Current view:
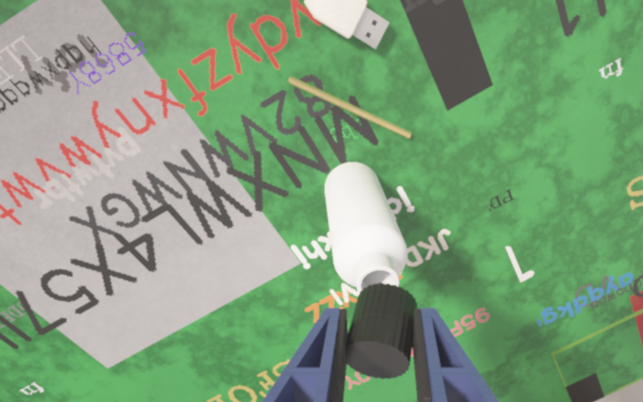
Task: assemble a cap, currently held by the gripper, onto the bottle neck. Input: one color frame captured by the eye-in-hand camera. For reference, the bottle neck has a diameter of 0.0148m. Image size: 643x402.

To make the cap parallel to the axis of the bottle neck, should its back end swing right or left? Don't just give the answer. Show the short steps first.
Leading end at (387, 303)
20 mm back along its center line: (377, 354)
If it were straight, that would be at (398, 343)
The difference has a component of 24.0 px left
At about 3.33 px/mm, that's 24.0 / 3.33 = 7.2 mm
Its back end leans asin(7.2 / 20) = 21° that way, so its leading end points right
Final answer: Right
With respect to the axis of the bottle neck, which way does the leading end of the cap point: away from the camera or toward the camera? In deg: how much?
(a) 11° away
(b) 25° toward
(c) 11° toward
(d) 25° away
c
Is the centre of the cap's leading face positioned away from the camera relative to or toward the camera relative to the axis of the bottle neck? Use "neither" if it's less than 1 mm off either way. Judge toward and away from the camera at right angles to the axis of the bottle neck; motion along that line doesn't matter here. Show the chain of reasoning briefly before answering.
Leading end at (387, 303), bottle neck at (378, 284)
Gap along the axis ≈ 6.9 mm
Pushed straight on, it lands at (384, 291)
Its miss has a component of 8.2 px away from the camera
Scale that way ≈ 2.35 px/mm
Offset = 8.2 / 2.35 = 3.5 mm
Final answer: Away
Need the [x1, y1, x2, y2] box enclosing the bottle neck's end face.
[356, 266, 399, 302]
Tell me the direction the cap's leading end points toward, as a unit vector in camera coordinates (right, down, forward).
[0.17, -0.69, 0.70]
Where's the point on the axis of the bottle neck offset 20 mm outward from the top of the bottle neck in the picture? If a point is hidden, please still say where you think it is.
(388, 321)
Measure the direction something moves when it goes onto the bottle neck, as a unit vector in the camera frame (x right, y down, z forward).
[-0.15, -0.49, 0.86]
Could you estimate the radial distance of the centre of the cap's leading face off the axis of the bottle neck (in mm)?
3.7
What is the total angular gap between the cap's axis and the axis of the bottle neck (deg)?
23
